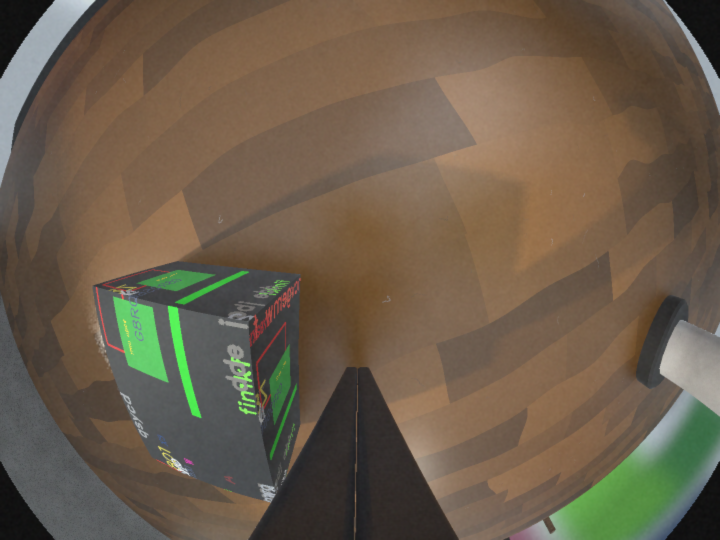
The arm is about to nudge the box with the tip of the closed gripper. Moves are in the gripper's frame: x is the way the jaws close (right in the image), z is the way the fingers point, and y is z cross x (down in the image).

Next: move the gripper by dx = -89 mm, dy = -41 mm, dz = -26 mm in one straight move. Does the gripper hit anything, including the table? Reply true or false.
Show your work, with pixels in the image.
Path of the gripper's tip: (357, 380) to (122, 294)
Height above the table: 9 mm to 35 mm
After 16 mm, a finger hits the box at (257, 414).
Answer: true
